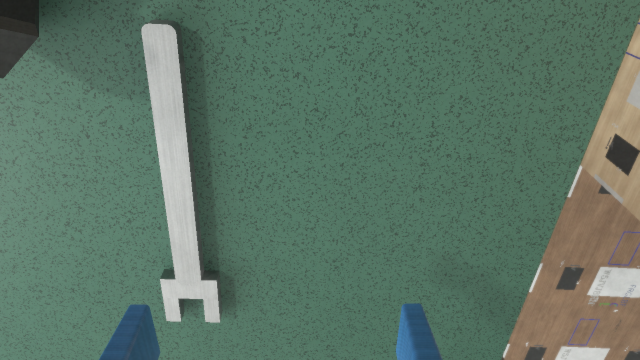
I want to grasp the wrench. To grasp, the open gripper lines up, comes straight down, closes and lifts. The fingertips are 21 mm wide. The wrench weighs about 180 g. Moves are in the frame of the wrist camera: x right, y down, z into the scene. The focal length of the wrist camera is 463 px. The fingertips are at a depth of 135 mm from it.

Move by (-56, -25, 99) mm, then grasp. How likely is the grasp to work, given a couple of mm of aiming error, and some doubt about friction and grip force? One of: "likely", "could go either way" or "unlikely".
unlikely

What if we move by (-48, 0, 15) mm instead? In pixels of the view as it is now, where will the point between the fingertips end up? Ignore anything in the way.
(134, 315)

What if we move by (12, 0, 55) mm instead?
(317, 286)

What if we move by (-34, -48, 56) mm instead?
(208, 169)

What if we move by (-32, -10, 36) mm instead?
(199, 270)

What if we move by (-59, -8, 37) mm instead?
(129, 275)

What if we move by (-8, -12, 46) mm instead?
(266, 260)

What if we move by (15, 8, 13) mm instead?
(328, 342)
